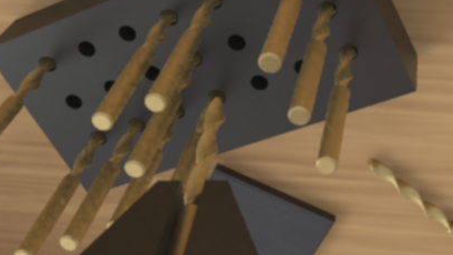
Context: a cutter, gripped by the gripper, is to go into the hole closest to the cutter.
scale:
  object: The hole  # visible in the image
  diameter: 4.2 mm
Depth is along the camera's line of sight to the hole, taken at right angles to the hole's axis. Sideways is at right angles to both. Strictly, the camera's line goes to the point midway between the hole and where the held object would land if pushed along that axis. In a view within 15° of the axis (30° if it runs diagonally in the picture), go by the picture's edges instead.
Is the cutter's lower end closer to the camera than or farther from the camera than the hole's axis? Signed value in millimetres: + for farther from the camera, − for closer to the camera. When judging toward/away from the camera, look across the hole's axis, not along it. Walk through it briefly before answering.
Leading end at [217, 105], hole at [236, 42]
Gap along the axis ≈ 27.9 mm
Pushed straight in, it lands at [248, 34]
Its miss has a component of 12.6 px closer to the camera
Scale that way ≈ 3.89 px/mm
Offset = 12.6 / 3.89 = 3.2 mm
Answer: -3.2
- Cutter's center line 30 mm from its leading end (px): [191, 215]
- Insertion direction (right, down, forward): [0.11, -0.47, 0.88]
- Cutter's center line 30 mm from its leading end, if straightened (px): [170, 214]
